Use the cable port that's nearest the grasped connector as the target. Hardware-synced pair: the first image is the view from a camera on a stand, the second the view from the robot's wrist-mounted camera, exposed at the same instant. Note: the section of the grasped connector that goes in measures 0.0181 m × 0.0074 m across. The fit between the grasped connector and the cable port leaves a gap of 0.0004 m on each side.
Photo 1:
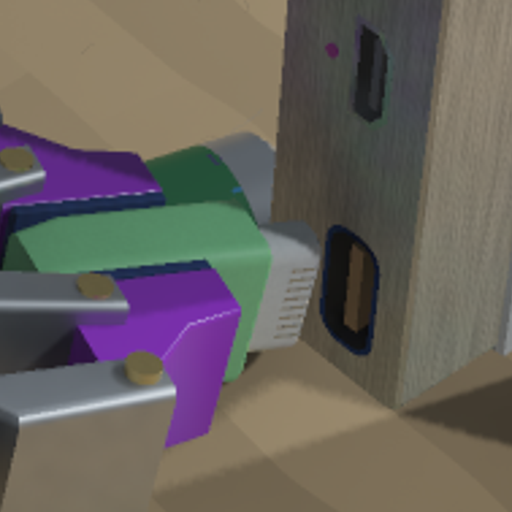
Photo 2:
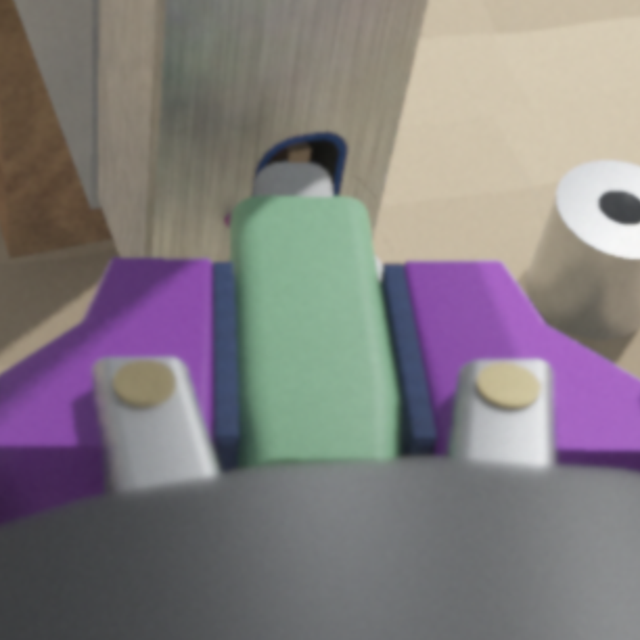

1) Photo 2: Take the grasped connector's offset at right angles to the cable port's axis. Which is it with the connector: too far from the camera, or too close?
Too close to the camera, 3.9 mm.

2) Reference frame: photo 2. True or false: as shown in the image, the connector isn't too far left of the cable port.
False

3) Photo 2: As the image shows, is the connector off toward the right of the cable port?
No

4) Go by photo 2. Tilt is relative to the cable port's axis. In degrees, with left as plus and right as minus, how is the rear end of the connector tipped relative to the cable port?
+12°

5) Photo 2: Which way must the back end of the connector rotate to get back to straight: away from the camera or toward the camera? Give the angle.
Away from the camera, 18°

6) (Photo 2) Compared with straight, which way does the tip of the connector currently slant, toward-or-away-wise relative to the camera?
Away from the camera
